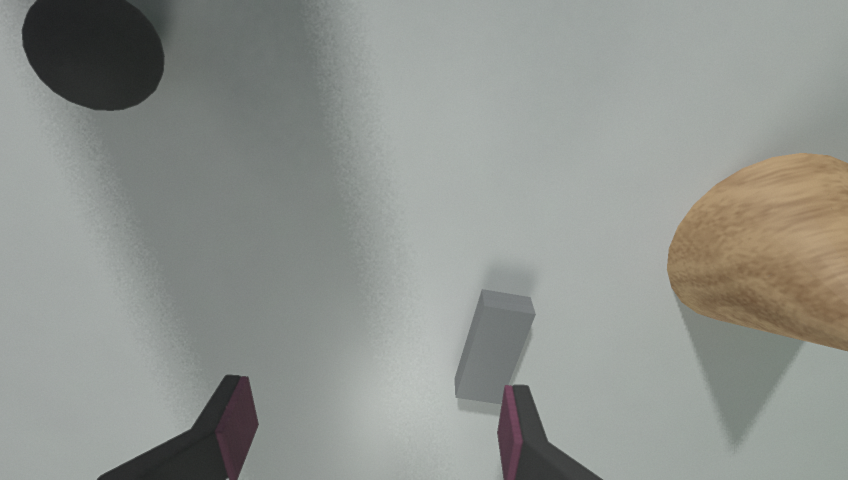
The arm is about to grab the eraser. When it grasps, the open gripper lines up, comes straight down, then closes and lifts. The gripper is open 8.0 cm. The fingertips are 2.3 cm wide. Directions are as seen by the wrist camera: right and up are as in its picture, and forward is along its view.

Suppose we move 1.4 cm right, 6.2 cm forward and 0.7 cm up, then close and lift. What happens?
A finger hits the eraser on the way in.
